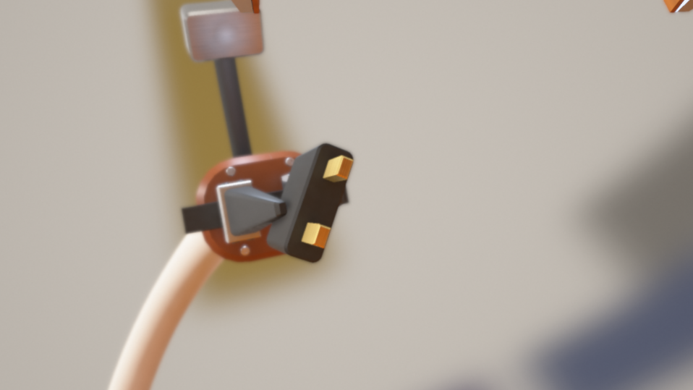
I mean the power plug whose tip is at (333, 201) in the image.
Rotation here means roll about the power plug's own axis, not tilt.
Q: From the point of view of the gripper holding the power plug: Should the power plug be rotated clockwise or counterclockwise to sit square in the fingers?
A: Clockwise
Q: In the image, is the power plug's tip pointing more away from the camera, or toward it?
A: Toward
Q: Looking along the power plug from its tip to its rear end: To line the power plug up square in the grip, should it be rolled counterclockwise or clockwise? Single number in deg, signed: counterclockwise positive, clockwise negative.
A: 30
